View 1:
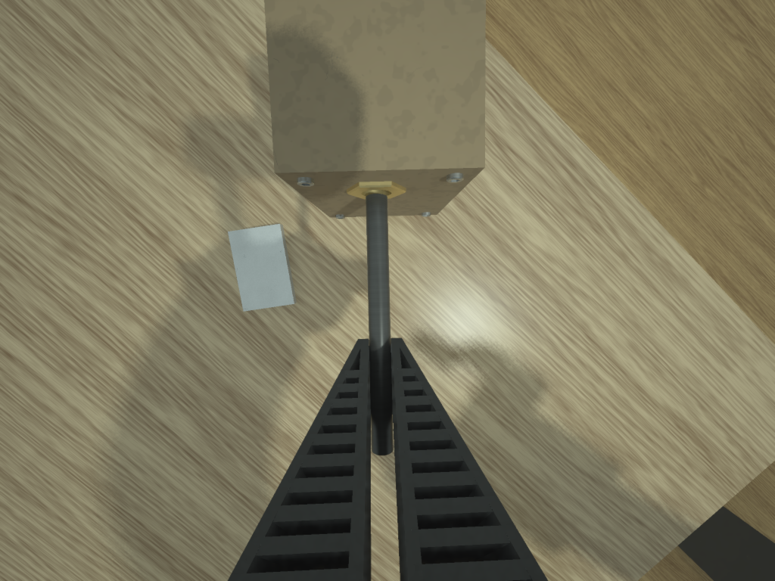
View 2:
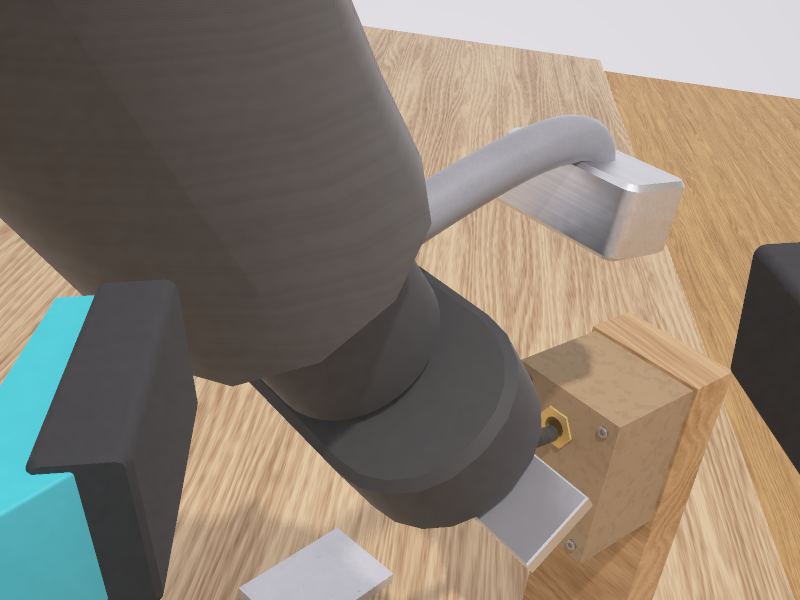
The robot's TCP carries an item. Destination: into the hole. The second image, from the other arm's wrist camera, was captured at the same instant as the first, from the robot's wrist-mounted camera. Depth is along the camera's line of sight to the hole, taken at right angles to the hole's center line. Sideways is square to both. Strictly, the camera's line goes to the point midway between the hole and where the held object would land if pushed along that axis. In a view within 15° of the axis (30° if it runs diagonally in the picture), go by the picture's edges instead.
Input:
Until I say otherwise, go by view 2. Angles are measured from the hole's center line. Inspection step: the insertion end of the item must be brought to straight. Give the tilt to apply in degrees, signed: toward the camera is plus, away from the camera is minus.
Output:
4°

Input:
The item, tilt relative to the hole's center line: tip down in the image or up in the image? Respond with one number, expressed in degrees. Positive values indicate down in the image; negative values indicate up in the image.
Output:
4

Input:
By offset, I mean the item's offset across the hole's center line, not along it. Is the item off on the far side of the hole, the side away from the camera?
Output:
Yes

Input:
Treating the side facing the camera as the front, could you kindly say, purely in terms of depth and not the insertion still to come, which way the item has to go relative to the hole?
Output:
Toward the front

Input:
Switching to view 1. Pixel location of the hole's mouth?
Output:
(376, 193)

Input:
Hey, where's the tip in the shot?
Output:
(376, 197)

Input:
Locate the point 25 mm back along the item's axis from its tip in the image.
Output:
(378, 283)

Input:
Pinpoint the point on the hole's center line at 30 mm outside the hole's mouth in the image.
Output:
(379, 298)

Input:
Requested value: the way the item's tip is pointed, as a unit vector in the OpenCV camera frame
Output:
[-0.02, -1.00, 0.01]

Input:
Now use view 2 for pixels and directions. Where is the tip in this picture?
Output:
(551, 433)

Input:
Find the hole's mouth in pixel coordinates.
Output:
(553, 427)

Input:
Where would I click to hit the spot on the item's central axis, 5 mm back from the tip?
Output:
(542, 436)

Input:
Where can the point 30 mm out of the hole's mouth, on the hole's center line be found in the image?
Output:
(496, 454)

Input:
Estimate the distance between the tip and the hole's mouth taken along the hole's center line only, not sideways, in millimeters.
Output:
0.5

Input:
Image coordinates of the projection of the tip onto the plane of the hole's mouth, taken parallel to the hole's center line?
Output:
(552, 432)

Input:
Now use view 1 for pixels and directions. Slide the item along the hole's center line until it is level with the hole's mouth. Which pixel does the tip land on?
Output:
(376, 195)

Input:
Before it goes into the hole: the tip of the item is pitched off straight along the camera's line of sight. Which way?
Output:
Away from the lens
